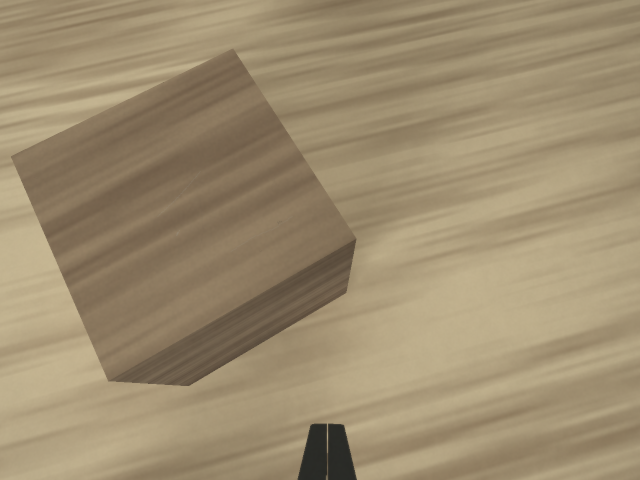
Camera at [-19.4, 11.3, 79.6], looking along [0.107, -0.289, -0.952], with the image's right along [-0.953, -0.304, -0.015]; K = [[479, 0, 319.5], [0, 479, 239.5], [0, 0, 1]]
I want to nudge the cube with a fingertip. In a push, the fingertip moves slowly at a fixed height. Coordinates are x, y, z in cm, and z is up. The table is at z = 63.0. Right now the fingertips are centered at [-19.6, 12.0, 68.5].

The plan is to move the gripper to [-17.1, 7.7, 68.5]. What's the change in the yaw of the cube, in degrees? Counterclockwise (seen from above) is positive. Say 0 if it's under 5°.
18
